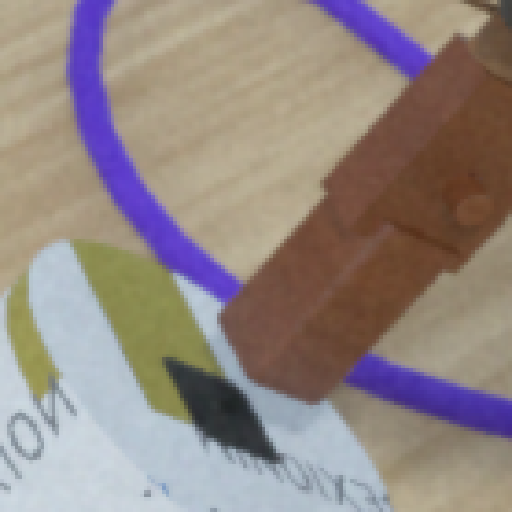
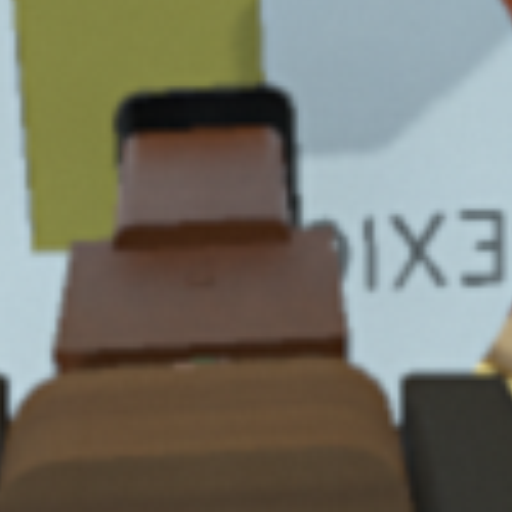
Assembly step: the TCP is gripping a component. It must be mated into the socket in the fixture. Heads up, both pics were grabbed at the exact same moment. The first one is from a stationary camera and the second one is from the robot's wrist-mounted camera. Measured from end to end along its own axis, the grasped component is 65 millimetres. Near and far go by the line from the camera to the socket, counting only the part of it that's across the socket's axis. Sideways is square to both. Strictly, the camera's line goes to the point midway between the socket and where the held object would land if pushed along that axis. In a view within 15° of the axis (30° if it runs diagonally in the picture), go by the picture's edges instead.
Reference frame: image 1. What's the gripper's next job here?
It's lined up and straight, so push it straight in.
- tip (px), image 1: (264, 362)
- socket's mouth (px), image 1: (221, 410)
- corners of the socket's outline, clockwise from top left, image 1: (160, 354), (240, 386), (282, 466), (200, 434)
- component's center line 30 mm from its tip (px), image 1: (449, 161)
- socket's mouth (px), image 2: (208, 175)
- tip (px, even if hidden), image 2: (205, 206)
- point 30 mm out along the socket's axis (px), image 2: (208, 300)
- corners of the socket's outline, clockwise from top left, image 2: (116, 96), (290, 86), (298, 254), (128, 263)
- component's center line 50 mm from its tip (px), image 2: (204, 462)
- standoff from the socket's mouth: 7.6 mm
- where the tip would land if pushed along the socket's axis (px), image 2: (205, 178)
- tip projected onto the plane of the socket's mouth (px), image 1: (220, 410)
